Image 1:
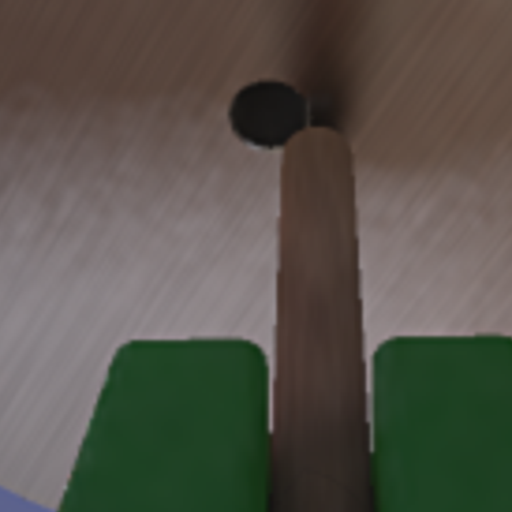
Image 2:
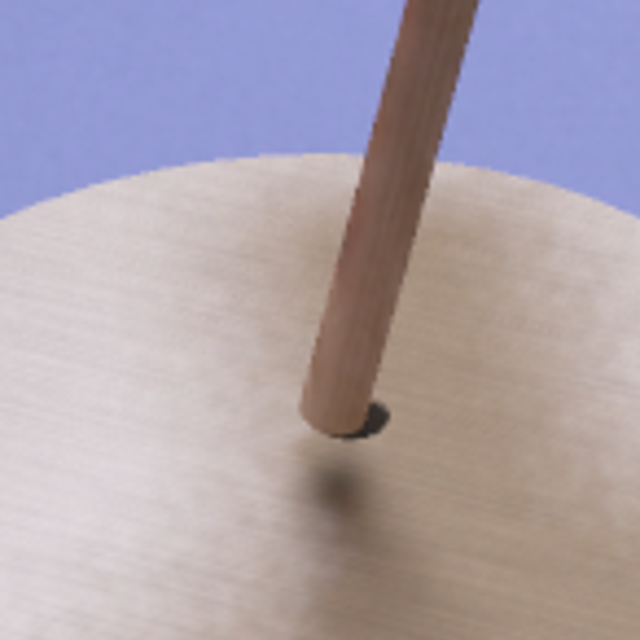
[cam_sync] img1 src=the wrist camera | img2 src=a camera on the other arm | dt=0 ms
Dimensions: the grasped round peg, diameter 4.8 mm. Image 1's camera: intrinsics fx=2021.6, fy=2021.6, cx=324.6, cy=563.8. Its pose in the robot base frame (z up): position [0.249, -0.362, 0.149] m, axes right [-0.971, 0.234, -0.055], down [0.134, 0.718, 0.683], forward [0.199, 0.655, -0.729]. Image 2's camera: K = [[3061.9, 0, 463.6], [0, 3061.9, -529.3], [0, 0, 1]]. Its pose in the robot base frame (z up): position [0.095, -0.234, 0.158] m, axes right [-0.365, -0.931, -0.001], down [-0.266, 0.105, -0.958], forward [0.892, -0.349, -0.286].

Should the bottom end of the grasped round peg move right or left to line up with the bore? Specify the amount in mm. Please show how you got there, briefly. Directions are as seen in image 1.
Tip at (317, 160), bore at (269, 116)
Gap along the axis ≈ 2.4 mm
Pushed straight in, it lands at (319, 140)
Its miss has a component of 52.0 px right
Scale that way ≈ 14.87 px/mm
Offset = 52.0 / 14.87 = 3.5 mm
=> left, 3.5 mm
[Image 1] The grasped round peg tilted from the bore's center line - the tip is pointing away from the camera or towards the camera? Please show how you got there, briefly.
If it were straight, the grasped round peg would be seen about 32° from end-on
It's seen about 18° from end-on
Its back end leans 32 - 18 = 14° towards the camera, so its tip points away from the camera
=> away
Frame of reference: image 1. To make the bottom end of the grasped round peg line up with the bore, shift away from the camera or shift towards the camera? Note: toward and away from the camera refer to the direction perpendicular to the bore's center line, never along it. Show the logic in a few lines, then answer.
Image 1: tip at (317, 160), bore at (269, 116)
Image 2: tip at (330, 416), bore at (351, 417)
Let g be the gap along the axis, d the offset away from image 1's camera, and s the offset to the right in image 1
s ≈ 3.5 mm
In image 1 it looks 2.3 mm out along the axis: 0.52 g + 0.86 d - 0.02 s = 2.3
In image 2 it looks 0.1 mm out along the axis: 0.83 g + 0.01 d - 0.56 s = 0.1
Solving: g = 2.5 mm, d = 1.3 mm
=> towards
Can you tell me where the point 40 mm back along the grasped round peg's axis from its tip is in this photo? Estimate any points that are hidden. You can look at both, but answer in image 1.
(320, 421)
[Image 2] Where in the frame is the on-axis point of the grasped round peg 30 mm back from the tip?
(429, 48)
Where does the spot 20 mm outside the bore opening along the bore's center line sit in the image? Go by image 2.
(347, 168)
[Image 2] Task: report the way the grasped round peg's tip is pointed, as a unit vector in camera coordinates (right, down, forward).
[-0.24, 0.92, 0.31]
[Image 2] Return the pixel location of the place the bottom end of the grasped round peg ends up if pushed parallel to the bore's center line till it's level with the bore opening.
(331, 446)
